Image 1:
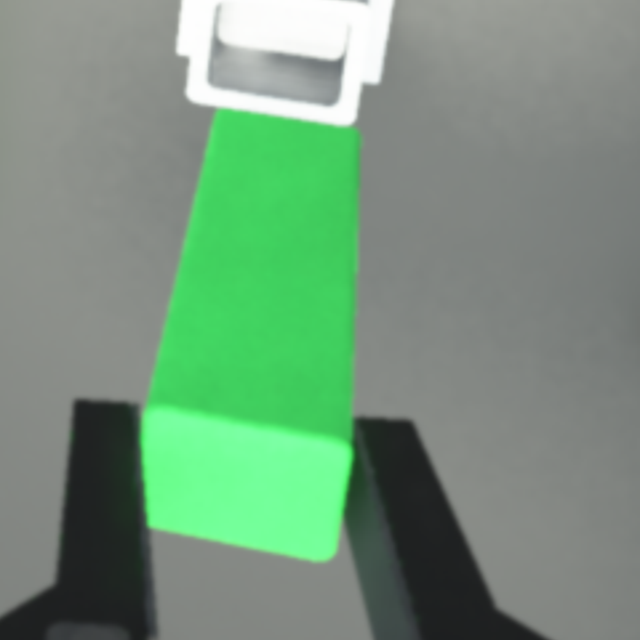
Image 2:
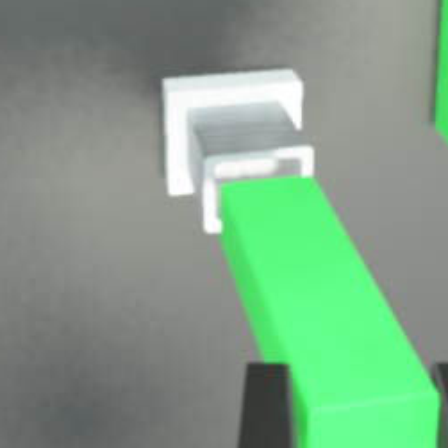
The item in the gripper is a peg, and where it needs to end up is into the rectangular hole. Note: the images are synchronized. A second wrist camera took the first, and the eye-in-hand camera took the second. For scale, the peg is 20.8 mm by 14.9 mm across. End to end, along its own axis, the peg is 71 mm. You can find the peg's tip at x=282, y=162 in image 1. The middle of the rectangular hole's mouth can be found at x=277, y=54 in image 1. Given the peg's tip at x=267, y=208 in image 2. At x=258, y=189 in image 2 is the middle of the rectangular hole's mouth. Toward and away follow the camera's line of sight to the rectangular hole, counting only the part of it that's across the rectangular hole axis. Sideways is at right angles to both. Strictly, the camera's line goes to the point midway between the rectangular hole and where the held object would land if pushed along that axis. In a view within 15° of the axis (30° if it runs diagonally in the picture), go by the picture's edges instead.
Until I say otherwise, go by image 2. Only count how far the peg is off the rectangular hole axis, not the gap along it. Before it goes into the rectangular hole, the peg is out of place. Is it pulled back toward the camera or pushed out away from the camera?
Pulled back
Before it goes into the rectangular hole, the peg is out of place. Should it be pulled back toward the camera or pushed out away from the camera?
Pushed out
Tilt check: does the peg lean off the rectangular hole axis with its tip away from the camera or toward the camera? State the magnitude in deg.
0.0°
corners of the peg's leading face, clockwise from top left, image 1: x=216, y=104, x=362, y=127, x=348, y=219, x=205, y=195
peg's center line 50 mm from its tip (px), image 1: x=255, y=362
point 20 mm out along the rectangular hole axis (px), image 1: x=268, y=108
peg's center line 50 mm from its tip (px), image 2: x=333, y=353
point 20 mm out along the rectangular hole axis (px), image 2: x=278, y=232
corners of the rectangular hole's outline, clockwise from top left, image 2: x=214, y=164, x=302, y=156, x=300, y=213, x=215, y=222
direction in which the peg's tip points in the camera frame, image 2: [-0.20, -0.34, 0.92]
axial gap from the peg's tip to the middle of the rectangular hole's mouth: 21.6 mm
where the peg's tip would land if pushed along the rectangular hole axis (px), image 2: x=246, y=163
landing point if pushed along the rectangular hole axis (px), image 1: x=291, y=99
